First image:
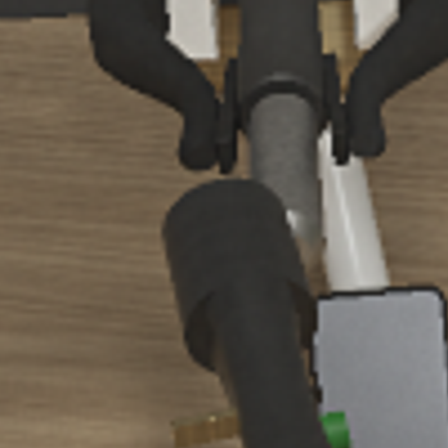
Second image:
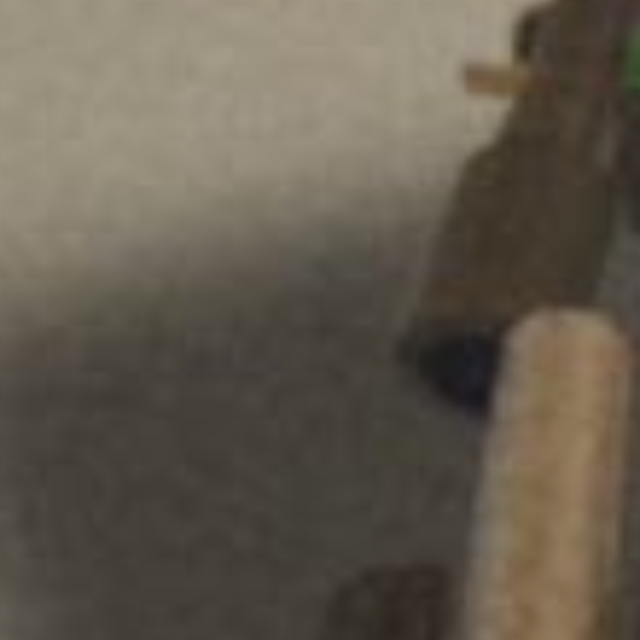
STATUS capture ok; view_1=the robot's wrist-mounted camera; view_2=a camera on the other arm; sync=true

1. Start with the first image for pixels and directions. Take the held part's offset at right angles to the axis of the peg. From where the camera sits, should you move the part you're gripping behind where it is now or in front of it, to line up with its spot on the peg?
Behind
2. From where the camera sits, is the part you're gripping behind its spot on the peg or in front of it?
In front
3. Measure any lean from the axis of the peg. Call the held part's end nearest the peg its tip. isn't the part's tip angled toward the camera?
yes
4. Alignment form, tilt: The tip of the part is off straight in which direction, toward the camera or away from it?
The tip is off straight by 8° toward the camera.
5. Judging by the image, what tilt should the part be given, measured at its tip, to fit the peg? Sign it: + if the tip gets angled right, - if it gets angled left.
10°
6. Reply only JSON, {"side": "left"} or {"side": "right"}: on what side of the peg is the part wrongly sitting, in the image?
{"side": "left"}
